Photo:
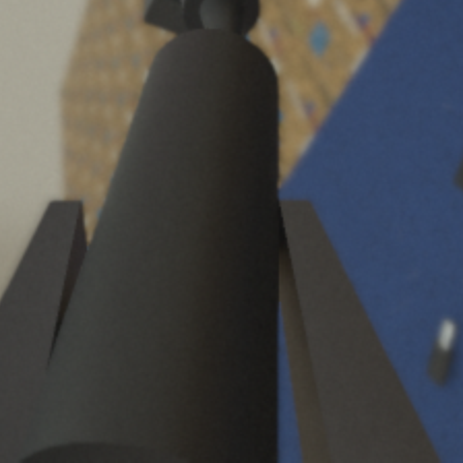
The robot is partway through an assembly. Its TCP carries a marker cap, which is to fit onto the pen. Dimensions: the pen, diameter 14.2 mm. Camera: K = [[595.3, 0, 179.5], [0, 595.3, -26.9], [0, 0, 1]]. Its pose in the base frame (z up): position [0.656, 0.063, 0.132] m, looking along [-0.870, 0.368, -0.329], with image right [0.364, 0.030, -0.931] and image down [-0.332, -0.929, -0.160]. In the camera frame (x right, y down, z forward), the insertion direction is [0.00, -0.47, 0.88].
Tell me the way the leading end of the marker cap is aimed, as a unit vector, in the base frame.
[-0.57, 0.74, -0.36]
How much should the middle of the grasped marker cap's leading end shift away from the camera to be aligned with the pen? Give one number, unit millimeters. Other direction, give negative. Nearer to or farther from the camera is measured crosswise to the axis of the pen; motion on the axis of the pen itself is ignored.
-0.5
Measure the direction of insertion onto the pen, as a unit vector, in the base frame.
[-0.61, 0.76, -0.21]
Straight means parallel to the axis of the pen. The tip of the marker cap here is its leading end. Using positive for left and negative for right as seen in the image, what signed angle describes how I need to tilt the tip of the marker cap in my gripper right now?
8°
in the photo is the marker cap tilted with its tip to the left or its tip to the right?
right
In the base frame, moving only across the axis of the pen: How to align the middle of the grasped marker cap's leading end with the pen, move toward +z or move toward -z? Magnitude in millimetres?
-z, 1.9 mm
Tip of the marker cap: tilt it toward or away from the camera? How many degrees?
Toward, 3°
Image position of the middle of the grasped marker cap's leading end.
(213, 83)
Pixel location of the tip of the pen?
(226, 51)
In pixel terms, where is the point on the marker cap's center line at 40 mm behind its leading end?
(159, 399)
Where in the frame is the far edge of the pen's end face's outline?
(227, 62)
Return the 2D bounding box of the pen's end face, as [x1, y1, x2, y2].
[211, 39, 241, 63]
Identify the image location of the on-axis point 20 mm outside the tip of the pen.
(238, 153)
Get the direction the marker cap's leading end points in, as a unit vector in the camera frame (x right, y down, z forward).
[0.15, -0.44, 0.89]
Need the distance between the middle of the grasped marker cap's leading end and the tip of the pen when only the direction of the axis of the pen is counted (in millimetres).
6.5 mm
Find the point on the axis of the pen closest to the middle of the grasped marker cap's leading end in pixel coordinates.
(229, 79)
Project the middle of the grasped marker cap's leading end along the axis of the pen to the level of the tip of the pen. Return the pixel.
(210, 55)
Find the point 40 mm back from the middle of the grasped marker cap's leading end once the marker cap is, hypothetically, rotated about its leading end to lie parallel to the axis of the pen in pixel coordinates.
(238, 416)
